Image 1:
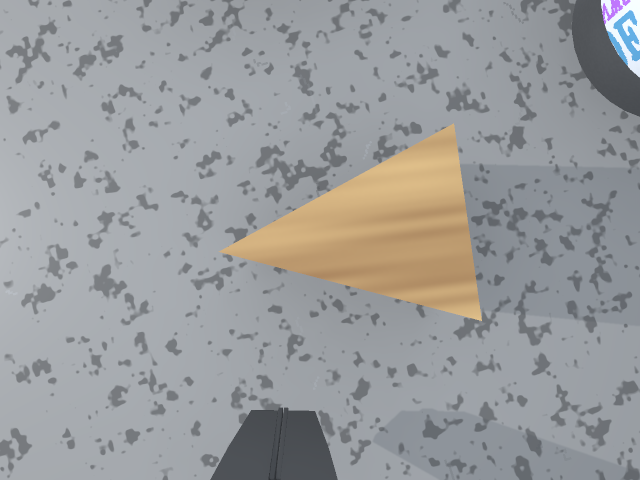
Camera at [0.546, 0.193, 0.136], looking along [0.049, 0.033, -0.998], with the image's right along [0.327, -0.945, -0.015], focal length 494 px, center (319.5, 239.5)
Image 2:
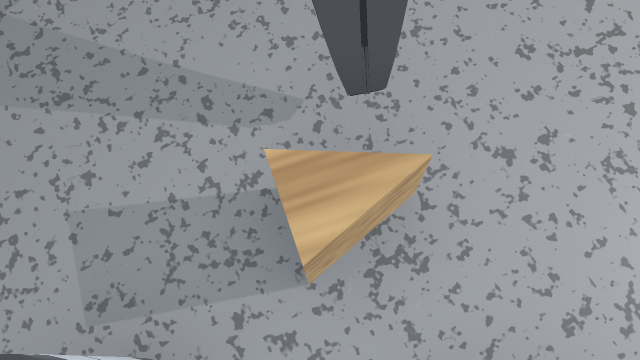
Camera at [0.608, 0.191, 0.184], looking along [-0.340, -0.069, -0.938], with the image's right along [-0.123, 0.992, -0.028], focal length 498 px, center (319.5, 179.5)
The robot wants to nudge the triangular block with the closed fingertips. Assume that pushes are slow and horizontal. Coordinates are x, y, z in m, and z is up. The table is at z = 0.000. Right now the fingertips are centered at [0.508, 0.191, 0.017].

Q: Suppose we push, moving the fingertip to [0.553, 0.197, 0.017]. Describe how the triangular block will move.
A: It slides, and turns clockwise by about 25° (seen from above).

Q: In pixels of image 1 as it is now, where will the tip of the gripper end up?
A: [319, 236]

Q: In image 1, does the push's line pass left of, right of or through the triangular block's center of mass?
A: Left of it

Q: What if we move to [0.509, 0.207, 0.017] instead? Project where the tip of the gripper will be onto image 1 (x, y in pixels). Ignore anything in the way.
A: [221, 398]
